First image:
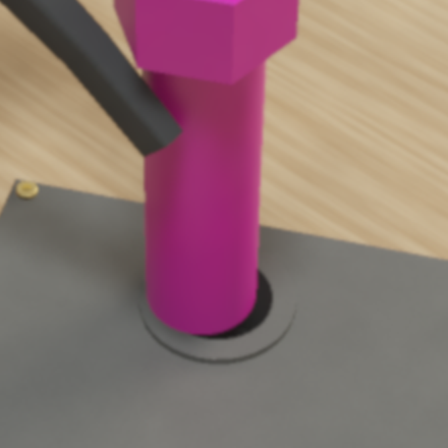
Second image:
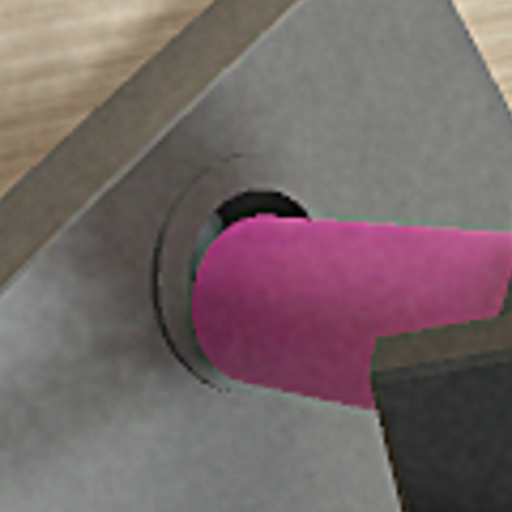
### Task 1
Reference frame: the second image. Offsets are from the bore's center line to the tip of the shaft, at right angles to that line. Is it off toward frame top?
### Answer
No

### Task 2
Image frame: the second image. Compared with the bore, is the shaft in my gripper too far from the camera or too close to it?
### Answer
It's too close to the camera.

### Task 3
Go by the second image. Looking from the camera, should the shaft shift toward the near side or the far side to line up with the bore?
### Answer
Far side

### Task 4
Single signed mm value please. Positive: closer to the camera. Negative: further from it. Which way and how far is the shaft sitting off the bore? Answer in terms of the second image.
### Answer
1.3
